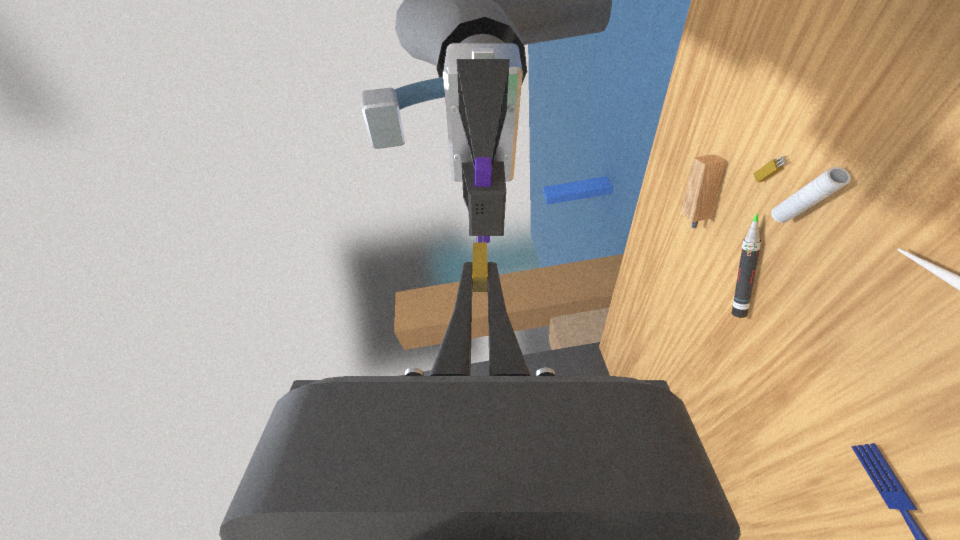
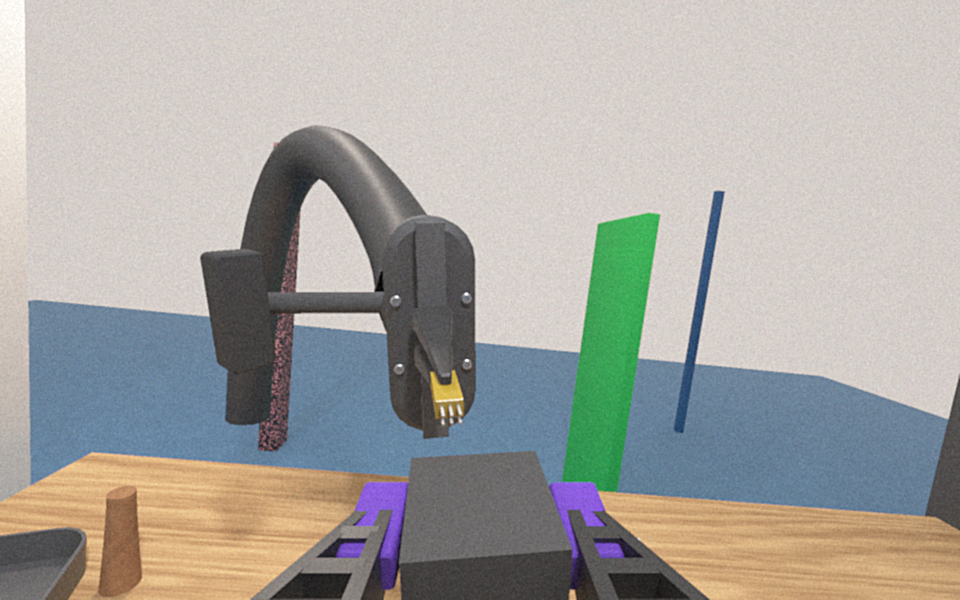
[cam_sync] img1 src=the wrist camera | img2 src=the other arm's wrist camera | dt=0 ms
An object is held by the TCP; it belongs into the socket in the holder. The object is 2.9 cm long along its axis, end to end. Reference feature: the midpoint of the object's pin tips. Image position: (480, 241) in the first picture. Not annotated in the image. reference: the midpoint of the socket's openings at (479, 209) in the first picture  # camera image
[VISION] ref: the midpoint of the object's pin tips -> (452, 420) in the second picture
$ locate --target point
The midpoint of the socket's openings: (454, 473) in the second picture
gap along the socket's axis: 23.9 mm
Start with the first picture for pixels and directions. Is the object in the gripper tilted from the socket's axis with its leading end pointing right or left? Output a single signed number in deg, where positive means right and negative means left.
-0.1
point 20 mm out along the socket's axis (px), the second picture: (451, 427)
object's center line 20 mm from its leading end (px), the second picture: (445, 390)
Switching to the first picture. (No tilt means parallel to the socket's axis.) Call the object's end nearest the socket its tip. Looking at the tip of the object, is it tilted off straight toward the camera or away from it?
Away
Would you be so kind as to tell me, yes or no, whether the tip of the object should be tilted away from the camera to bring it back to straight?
No
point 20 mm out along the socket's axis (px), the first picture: (479, 235)
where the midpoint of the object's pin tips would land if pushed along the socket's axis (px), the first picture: (480, 209)
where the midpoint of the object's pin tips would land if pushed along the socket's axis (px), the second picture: (454, 473)
